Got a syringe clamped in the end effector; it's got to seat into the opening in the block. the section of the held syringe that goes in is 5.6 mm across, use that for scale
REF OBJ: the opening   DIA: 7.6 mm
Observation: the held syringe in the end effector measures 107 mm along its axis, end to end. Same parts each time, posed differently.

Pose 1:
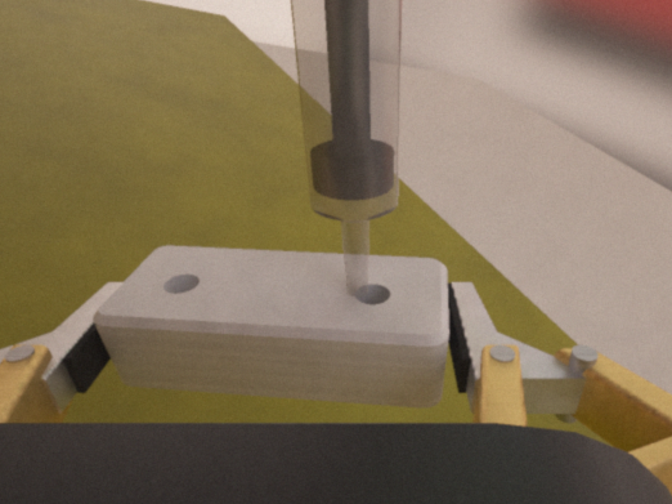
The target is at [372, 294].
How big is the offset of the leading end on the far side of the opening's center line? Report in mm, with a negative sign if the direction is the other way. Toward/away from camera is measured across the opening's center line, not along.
1
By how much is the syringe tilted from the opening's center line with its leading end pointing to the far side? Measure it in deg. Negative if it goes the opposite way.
0.0
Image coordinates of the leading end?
[357, 290]
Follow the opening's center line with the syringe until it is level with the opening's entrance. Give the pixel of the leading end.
[357, 291]
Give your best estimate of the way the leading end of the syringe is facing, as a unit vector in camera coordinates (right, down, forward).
[0.01, 0.81, 0.59]

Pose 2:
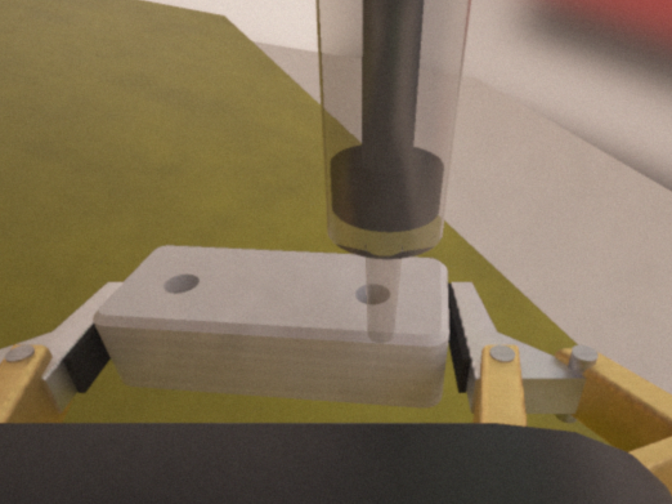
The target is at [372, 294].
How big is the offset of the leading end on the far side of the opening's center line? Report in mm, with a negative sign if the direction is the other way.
-20
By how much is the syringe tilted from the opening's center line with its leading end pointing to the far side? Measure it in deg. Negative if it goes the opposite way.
2.1
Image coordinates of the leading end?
[380, 334]
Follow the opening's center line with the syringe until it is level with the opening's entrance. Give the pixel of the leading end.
[381, 360]
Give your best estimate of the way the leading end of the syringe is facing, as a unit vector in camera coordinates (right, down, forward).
[-0.02, 0.78, 0.62]

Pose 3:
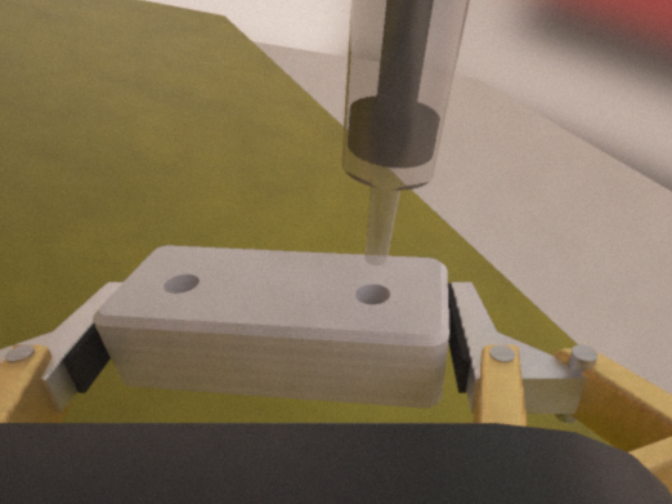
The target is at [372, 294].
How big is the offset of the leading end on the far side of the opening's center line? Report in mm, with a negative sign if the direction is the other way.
2
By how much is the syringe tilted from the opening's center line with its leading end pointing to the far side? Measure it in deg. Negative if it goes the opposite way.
6.3
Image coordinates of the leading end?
[375, 258]
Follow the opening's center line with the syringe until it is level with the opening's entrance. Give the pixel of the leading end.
[376, 289]
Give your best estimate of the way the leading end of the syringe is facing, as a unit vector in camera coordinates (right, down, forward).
[-0.11, 0.73, 0.67]

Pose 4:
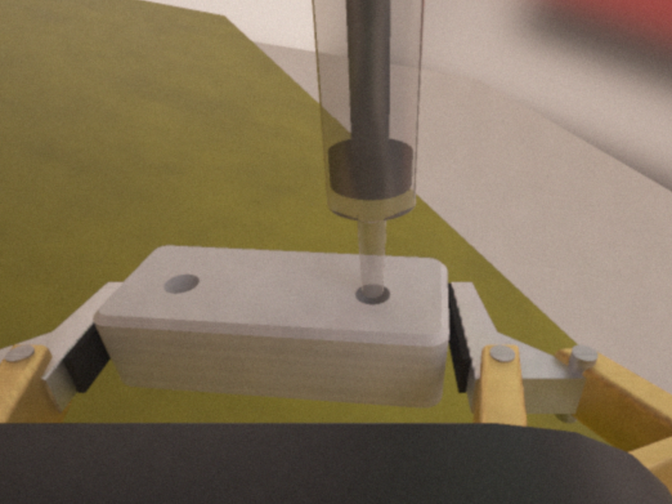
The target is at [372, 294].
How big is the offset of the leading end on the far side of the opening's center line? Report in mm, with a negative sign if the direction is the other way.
0
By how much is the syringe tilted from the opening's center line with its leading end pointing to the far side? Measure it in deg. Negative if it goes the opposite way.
0.0
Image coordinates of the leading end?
[372, 291]
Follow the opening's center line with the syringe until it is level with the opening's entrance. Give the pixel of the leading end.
[372, 294]
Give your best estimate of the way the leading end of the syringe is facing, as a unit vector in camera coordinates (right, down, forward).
[0.01, 0.81, 0.59]

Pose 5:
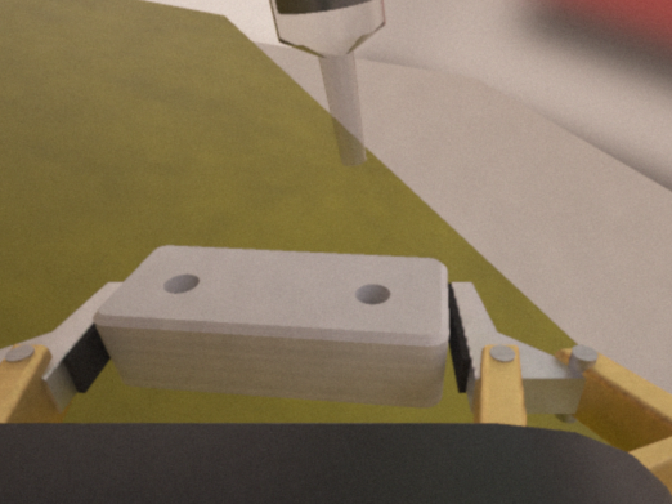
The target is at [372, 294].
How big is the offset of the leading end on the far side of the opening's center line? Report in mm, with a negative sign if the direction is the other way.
1
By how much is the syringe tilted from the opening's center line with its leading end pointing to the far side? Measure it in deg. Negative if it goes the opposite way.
2.7
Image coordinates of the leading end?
[353, 161]
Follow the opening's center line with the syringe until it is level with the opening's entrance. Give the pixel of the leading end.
[358, 291]
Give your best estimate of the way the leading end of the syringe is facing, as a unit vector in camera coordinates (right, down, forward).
[0.13, 0.77, 0.63]
